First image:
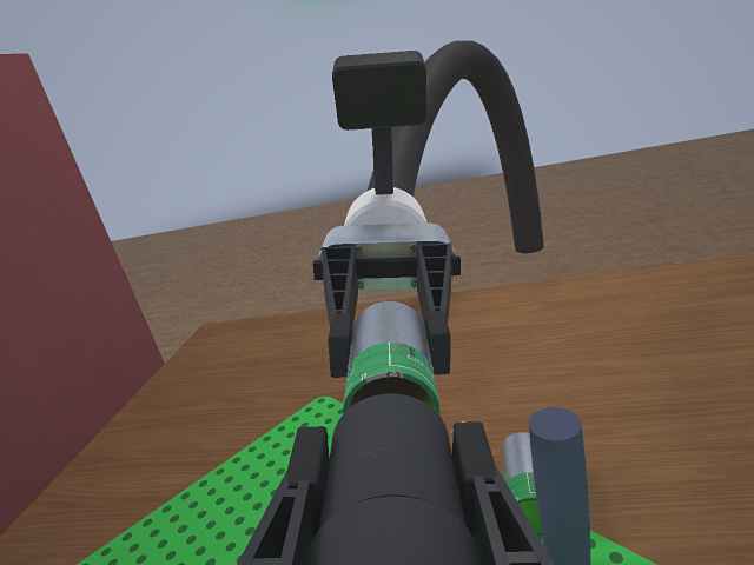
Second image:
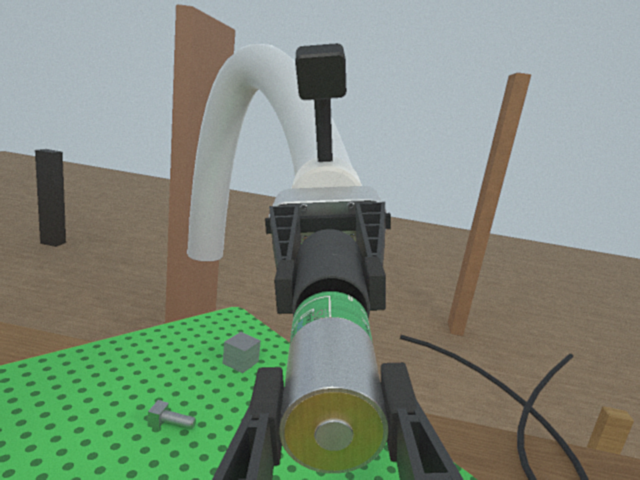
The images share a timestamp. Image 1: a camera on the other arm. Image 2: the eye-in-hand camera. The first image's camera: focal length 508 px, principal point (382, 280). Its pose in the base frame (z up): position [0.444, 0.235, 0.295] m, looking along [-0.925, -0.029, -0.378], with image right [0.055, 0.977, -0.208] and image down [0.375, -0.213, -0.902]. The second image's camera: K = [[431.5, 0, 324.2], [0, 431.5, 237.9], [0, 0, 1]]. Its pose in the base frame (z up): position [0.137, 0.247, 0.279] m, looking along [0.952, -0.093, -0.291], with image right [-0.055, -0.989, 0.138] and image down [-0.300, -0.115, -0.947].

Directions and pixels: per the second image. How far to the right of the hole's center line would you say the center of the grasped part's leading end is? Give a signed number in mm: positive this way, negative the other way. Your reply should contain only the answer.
-0.6
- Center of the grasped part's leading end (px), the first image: (391, 415)
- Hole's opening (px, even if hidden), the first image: (390, 443)
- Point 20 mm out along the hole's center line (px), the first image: (389, 406)
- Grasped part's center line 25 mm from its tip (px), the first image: (390, 376)
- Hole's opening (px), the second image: (331, 310)
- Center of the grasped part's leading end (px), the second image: (330, 325)
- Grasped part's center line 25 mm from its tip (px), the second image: (331, 360)
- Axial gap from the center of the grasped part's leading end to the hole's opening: 13.8 mm
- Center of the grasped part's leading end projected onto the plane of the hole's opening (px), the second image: (330, 310)
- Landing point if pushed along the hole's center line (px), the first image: (392, 441)
